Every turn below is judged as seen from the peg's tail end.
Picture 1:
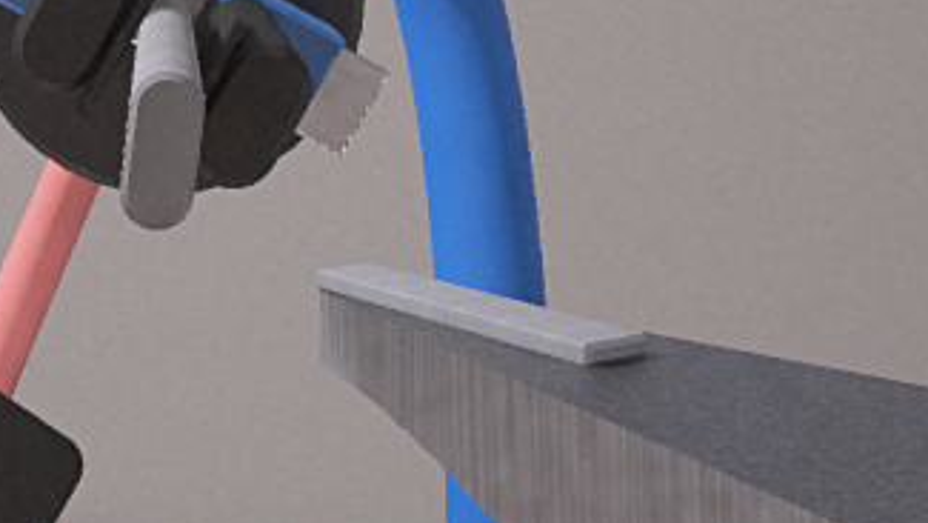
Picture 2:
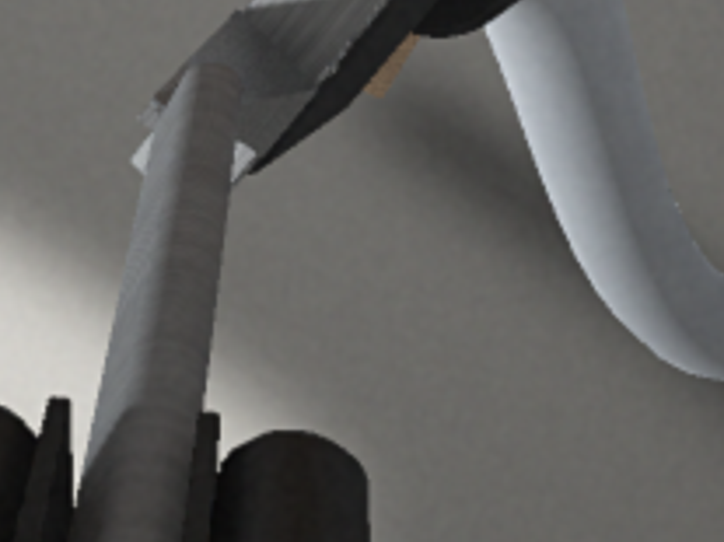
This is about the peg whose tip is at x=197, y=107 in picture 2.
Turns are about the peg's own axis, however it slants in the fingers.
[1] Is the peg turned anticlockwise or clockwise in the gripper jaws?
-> clockwise
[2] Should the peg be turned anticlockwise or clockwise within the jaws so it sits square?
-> anticlockwise
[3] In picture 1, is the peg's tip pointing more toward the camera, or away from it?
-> toward
